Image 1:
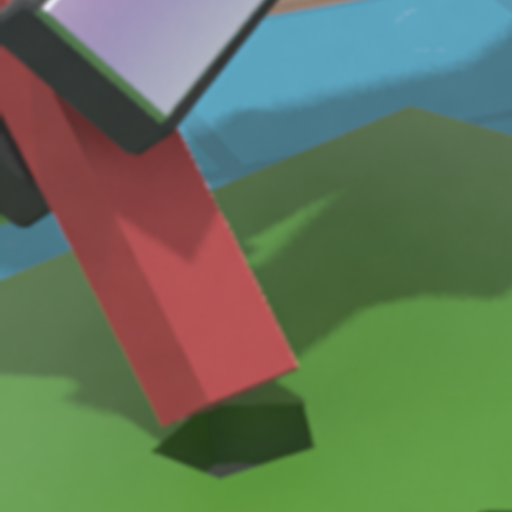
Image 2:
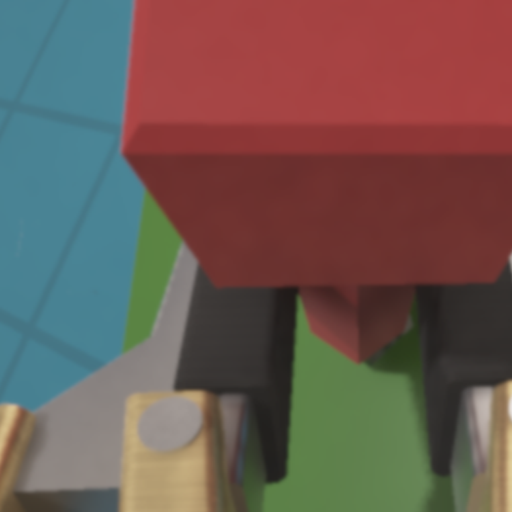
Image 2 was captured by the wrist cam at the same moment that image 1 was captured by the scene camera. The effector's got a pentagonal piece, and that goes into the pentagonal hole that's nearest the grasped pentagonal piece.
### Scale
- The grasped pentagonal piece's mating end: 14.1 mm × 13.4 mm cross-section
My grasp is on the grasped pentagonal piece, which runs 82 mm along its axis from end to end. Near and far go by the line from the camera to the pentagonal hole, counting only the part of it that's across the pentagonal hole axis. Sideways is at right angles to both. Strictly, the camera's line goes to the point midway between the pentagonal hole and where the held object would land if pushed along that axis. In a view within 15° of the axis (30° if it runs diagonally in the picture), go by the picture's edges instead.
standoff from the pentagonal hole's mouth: 4.1 mm
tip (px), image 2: [357, 316]

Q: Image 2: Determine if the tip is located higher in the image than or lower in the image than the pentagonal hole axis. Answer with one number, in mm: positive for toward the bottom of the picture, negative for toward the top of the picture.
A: 0.7

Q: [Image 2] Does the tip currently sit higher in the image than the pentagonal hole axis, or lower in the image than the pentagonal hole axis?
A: lower
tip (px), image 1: [238, 393]
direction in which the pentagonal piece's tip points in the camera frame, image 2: [-0.09, 0.30, 0.95]
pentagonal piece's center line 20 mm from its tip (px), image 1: [140, 200]

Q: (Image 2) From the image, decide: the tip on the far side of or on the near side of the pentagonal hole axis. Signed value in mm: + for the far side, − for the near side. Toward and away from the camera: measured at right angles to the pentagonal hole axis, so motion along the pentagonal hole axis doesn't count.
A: -0.7

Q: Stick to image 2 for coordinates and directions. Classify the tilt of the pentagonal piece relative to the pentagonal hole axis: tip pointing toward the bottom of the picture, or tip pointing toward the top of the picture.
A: down
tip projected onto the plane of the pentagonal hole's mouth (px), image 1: [245, 431]
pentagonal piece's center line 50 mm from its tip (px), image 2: [356, 194]

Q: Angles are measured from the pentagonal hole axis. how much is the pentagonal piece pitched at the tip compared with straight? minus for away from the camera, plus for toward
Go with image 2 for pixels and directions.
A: -31°

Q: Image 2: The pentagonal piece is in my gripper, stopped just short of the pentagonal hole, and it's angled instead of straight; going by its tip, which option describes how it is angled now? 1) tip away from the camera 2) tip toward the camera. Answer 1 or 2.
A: 1
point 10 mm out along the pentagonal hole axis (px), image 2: [334, 300]
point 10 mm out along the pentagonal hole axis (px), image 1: [221, 343]
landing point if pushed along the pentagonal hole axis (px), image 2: [372, 323]
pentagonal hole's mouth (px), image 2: [370, 317]
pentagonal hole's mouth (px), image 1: [239, 436]

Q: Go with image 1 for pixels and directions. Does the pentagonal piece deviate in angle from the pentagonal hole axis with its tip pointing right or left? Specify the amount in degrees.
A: right, 15°
